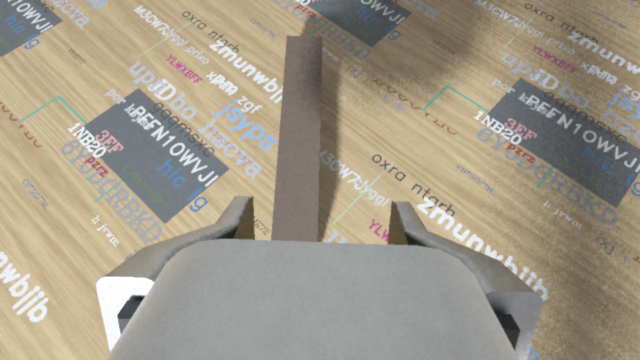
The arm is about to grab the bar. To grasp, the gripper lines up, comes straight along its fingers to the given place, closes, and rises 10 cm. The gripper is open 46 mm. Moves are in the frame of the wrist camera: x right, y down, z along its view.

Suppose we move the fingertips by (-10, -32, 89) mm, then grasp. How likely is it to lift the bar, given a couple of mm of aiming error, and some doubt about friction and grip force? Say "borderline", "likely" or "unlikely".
likely

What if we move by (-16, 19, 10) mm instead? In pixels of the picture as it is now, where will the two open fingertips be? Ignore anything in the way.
(213, 271) and (339, 275)

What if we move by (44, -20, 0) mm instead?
(382, 164) and (517, 169)

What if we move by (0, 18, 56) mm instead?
(272, 249) and (369, 253)

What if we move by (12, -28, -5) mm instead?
(289, 140) and (428, 145)
